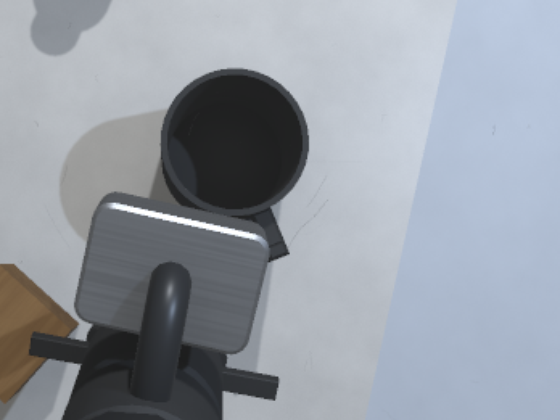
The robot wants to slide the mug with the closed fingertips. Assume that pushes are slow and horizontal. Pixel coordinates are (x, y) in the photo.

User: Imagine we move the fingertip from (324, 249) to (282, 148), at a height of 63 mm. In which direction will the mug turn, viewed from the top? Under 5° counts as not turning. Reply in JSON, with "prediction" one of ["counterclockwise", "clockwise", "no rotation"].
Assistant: {"prediction": "counterclockwise"}
